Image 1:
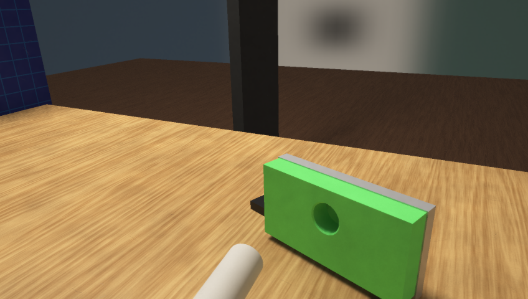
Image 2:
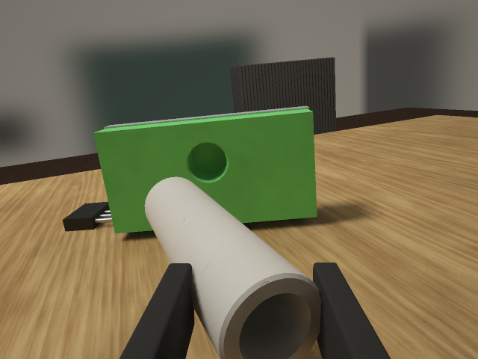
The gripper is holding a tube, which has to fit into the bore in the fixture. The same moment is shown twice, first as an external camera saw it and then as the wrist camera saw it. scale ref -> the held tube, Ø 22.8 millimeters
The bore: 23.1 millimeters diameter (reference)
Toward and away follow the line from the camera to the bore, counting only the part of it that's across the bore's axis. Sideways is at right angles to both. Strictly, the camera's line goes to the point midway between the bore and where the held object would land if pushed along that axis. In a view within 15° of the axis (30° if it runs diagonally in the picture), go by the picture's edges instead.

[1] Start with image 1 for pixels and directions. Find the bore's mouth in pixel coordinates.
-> [324, 218]

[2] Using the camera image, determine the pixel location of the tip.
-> [245, 259]

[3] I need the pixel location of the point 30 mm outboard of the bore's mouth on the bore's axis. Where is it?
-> [296, 235]

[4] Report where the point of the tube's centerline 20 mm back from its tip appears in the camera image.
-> [231, 281]

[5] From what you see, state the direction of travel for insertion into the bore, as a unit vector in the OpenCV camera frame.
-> [0.73, -0.26, 0.64]

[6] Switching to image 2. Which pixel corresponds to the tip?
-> [174, 205]

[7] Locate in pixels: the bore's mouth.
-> [207, 162]

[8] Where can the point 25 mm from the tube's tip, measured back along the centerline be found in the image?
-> [192, 227]

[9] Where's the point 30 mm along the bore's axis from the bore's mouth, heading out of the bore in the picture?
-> [200, 175]

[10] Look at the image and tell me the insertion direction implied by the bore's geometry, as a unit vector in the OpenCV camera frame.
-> [0.02, -0.28, 0.96]

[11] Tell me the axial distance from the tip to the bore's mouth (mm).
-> 70.6

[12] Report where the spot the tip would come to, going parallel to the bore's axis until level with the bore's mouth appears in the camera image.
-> [198, 163]

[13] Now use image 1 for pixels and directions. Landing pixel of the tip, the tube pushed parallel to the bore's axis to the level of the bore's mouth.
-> [319, 216]

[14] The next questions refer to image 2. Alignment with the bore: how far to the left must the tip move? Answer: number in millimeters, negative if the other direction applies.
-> -4.0

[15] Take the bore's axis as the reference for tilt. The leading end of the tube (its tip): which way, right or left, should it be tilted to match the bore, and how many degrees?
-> Right, 21°

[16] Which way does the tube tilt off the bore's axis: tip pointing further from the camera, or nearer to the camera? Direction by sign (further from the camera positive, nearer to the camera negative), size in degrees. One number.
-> 14

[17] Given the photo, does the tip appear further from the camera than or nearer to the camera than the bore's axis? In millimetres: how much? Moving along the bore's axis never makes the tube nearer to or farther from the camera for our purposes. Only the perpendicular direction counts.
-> 3.1 mm further

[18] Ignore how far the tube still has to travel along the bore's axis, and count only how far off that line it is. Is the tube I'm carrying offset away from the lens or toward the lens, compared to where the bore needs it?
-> It's offset away from the lens.

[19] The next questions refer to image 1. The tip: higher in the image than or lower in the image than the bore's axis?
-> Higher

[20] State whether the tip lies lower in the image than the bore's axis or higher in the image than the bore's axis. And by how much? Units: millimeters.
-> 3.3 mm higher
